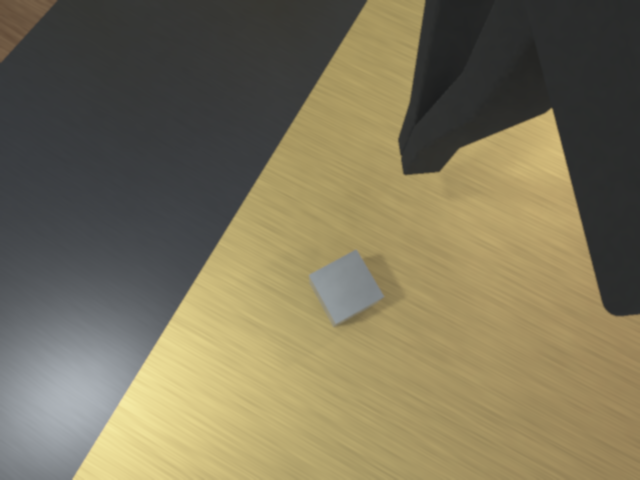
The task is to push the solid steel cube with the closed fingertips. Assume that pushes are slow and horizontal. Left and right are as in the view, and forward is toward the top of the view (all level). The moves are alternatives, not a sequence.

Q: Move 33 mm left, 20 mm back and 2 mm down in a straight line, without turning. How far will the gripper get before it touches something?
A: All the way

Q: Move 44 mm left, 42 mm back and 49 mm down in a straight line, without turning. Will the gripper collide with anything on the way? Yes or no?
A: Yes

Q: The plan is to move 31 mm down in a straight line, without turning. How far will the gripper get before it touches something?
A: All the way

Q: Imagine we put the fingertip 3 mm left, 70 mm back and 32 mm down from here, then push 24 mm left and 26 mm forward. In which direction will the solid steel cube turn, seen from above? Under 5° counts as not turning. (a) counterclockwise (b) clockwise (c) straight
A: a

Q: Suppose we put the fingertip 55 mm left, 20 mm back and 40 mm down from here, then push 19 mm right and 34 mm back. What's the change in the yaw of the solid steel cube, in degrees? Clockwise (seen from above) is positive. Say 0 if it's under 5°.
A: -42

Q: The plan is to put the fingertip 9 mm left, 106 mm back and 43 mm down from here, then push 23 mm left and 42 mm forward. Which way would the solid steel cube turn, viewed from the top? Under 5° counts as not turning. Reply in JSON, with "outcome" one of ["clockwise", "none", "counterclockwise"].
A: {"outcome": "clockwise"}

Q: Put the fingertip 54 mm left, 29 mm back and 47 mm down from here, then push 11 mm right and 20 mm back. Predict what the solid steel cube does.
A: It slides, and turns counterclockwise by about 35° (seen from above).

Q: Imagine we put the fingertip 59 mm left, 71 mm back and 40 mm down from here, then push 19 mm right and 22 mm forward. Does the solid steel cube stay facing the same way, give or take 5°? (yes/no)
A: no

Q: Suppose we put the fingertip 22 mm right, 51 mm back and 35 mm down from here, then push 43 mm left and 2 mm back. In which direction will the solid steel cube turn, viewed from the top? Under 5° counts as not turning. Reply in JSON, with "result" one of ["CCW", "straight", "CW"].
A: {"result": "CW"}

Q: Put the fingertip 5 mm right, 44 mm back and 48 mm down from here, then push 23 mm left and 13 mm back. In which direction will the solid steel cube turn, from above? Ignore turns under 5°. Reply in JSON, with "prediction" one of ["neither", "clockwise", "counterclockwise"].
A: {"prediction": "clockwise"}
